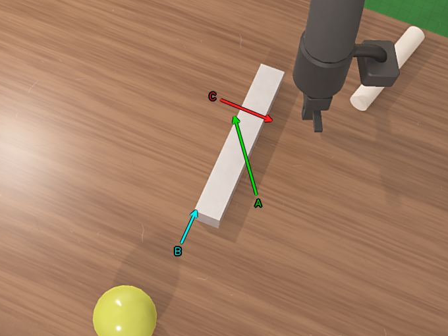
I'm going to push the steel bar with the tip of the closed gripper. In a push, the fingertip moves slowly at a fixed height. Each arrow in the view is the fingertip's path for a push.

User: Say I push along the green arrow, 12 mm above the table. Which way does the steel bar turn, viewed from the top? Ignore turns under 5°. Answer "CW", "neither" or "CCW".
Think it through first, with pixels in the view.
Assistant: The push goes from (256, 194) to (234, 117).
In the view, it goes mostly up.
The center of mass is at (240, 143).
The push's line passes through the center of mass.
Pushing up, through the center of mass, slides it with almost no turn.
Answer: neither
